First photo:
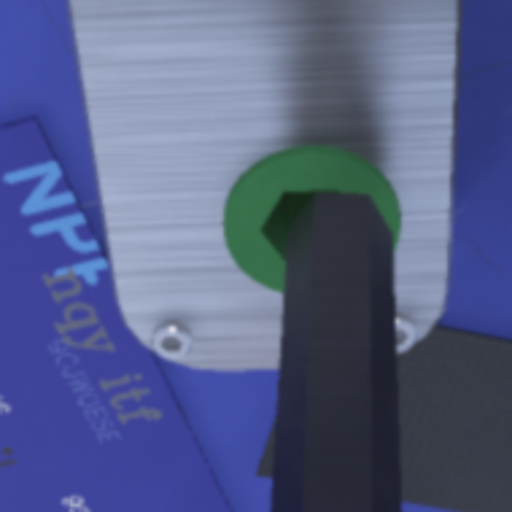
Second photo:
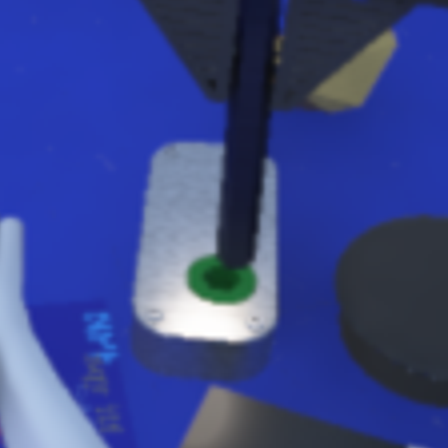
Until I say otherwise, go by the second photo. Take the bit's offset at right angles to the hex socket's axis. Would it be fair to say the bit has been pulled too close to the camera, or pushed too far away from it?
pushed
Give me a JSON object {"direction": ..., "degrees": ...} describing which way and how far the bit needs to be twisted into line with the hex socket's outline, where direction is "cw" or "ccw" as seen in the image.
{"direction": "ccw", "degrees": 3}
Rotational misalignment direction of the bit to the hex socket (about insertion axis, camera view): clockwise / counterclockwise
clockwise
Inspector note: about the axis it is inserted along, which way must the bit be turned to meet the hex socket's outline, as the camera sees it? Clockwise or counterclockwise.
counterclockwise
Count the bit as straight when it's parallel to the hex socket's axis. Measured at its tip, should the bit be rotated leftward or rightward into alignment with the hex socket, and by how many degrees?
Leftward, 2°
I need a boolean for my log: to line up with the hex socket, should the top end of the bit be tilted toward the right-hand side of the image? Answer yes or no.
yes
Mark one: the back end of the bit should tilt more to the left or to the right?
right
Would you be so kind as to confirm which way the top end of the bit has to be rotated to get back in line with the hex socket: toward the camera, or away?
Toward
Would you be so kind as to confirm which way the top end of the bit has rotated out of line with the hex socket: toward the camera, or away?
Away
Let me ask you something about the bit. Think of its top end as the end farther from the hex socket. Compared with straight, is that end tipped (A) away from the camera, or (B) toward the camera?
A
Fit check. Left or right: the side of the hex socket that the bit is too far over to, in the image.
Right
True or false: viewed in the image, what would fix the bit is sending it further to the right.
False
